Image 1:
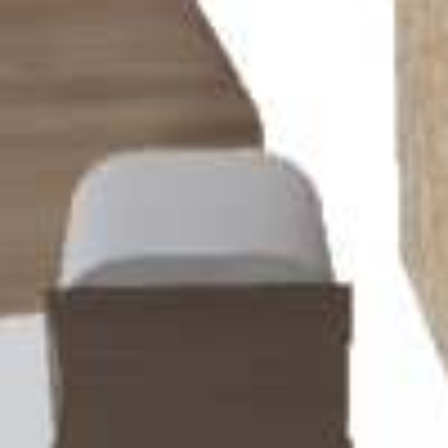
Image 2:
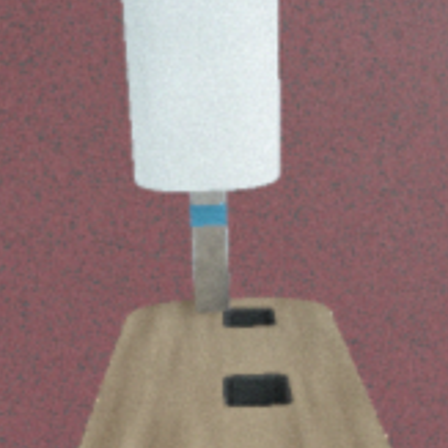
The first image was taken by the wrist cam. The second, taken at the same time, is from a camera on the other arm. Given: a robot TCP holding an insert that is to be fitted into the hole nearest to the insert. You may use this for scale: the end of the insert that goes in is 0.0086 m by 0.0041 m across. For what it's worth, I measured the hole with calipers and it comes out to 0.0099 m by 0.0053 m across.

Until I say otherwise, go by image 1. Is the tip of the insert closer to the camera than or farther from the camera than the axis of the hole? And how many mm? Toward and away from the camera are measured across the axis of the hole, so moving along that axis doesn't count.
closer, 2.8 mm
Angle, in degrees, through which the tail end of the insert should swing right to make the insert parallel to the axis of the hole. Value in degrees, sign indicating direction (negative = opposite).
8
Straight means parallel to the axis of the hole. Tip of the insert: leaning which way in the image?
Right
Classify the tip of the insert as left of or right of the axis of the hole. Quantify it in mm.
right, 5.0 mm
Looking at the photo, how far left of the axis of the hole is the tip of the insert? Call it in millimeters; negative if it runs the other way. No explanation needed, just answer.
-5.0
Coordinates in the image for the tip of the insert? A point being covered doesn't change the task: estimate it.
[195, 170]
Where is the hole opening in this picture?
[153, 211]
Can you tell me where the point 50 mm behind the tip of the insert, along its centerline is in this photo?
[201, 430]
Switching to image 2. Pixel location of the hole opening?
[248, 316]
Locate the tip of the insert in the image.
[212, 300]
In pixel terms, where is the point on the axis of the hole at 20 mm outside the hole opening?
[244, 141]
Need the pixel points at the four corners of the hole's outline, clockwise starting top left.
[225, 308], [269, 307], [273, 325], [226, 327]
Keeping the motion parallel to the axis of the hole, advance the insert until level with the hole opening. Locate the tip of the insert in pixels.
[212, 311]
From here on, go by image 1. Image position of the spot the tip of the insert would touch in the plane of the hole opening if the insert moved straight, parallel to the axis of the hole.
[193, 165]
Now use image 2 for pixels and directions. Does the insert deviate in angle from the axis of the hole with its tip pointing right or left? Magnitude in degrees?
0°
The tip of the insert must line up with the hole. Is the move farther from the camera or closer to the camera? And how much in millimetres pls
closer, 3.9 mm
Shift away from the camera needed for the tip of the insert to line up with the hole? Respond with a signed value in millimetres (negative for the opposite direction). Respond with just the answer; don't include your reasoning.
-3.9
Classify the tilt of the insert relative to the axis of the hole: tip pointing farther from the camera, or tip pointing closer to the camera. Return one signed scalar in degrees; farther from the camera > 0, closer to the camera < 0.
8
